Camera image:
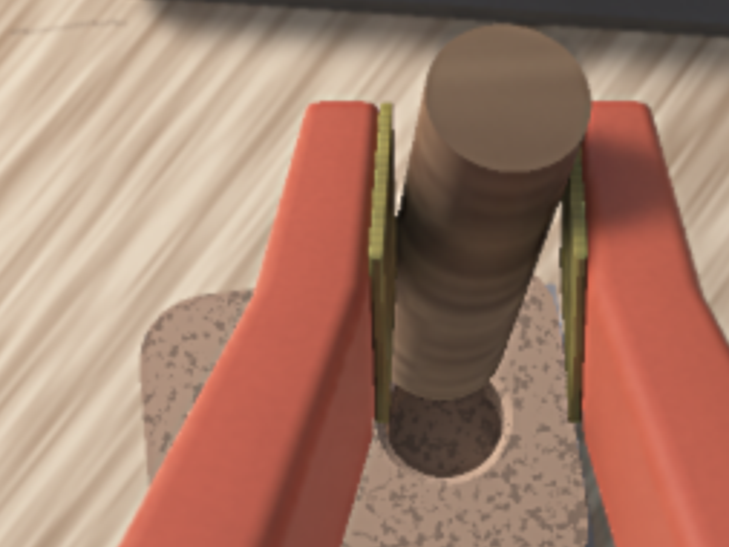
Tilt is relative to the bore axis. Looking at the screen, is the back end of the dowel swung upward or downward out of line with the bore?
upward
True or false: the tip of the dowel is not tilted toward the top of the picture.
True
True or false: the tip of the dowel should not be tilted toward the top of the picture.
False
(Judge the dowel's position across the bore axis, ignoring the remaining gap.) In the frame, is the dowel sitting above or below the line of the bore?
Above
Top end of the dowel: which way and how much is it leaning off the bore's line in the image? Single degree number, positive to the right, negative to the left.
7°
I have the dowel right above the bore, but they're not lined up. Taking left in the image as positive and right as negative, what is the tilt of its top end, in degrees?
-7°
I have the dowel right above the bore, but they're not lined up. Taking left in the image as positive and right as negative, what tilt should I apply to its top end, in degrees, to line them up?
7°
